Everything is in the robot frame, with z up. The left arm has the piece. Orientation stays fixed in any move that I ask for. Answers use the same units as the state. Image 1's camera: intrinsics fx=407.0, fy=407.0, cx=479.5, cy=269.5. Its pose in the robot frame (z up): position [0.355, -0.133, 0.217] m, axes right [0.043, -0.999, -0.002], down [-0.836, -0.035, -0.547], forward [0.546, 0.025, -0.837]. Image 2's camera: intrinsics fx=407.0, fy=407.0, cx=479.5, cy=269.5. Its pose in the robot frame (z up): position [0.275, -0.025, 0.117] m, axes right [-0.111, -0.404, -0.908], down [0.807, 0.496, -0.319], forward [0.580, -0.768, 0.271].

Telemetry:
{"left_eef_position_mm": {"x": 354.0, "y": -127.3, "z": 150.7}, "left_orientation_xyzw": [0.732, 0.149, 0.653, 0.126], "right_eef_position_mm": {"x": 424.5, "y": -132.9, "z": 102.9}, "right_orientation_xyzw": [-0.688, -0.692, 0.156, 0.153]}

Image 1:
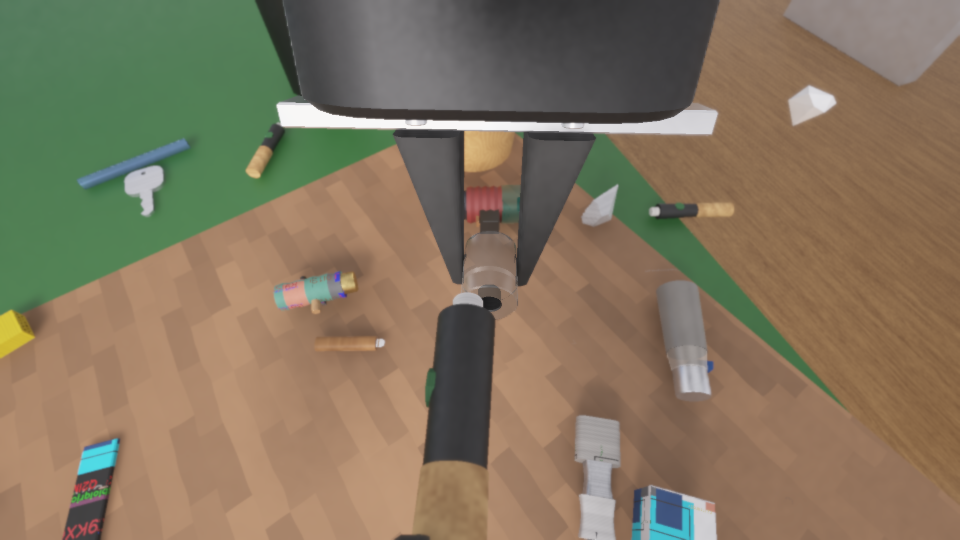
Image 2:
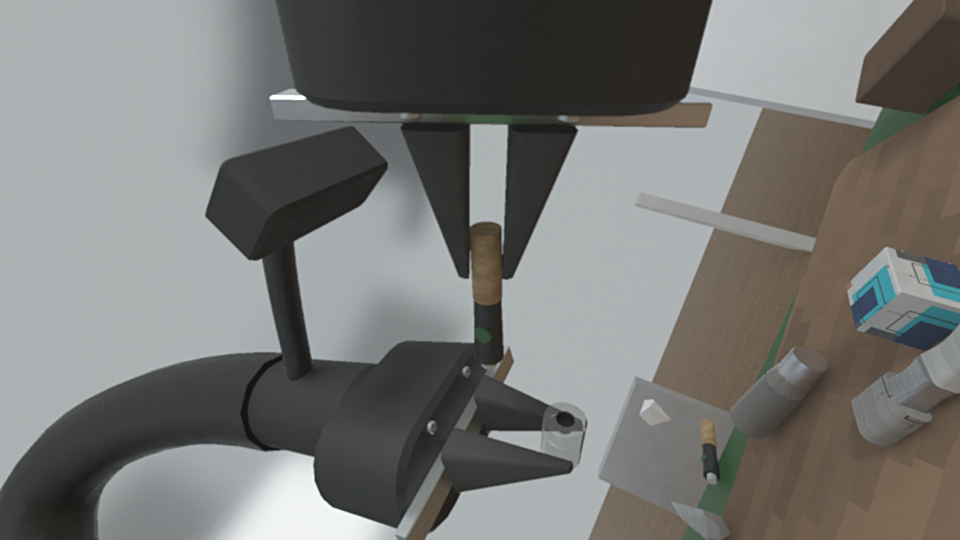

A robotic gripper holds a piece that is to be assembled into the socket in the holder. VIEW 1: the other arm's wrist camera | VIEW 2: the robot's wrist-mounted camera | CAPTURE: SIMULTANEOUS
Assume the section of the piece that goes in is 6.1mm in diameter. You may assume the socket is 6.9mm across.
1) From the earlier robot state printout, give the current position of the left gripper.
{"x": 354.0, "y": -127.3, "z": 150.7}

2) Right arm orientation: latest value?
[-0.688, -0.692, 0.156, 0.153]

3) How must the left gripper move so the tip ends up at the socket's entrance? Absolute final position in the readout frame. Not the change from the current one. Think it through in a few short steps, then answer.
Now at {"x": 354.0, "y": -127.3, "z": 150.7}
Move by {"x": 17.5, "y": -4.2, "z": -33.4}
x: 354.0 + 17.5 = 371.5
y: -127.3 - 4.2 = -131.5
z: 150.7 - 33.4 = 117.3
=> {"x": 371.5, "y": -131.5, "z": 117.3}
